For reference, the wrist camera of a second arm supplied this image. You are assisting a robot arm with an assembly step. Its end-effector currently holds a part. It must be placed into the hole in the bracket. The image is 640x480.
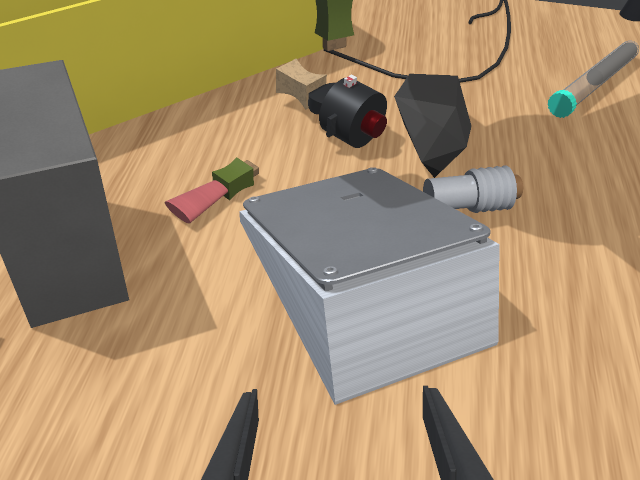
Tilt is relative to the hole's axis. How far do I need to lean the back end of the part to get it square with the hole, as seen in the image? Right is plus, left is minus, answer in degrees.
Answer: -4°
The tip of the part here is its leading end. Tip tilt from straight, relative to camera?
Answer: 11° away from the camera.
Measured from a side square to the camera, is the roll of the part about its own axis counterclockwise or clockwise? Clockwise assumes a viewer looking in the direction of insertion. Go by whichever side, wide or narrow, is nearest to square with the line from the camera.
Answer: counterclockwise
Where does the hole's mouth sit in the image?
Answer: (352, 196)
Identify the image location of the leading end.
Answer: (334, 47)
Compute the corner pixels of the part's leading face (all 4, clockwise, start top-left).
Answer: (323, 48), (341, 44), (346, 47), (327, 51)
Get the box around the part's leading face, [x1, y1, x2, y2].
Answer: [323, 44, 346, 51]
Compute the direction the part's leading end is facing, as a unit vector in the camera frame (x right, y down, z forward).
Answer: [0.03, 0.81, 0.58]
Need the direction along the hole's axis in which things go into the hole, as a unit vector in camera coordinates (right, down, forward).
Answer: [0.10, 0.90, 0.42]
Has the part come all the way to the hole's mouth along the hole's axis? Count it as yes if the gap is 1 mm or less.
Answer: no
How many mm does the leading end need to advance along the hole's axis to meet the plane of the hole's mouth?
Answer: 65.6 mm
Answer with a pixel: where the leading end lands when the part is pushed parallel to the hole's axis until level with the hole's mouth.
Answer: (348, 198)
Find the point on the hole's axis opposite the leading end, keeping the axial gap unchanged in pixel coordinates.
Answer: (338, 46)
